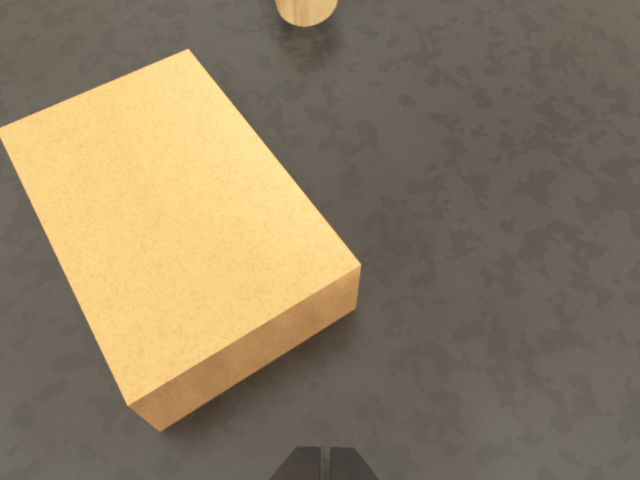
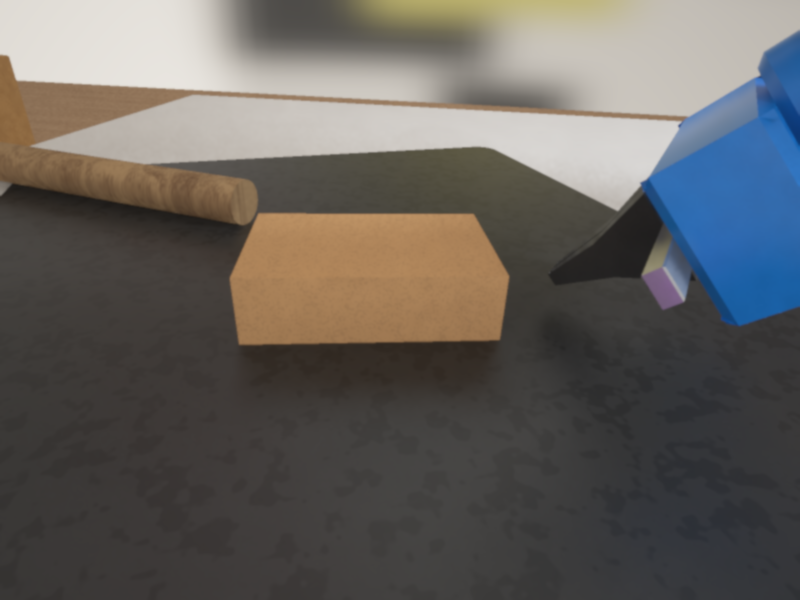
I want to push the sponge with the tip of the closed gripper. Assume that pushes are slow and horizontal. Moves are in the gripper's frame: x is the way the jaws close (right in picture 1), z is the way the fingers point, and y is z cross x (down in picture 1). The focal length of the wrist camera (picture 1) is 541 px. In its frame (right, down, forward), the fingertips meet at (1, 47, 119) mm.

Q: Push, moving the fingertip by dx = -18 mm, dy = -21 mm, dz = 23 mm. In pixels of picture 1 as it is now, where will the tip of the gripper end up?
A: (256, 319)

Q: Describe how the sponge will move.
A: It slides along with almost no turn.
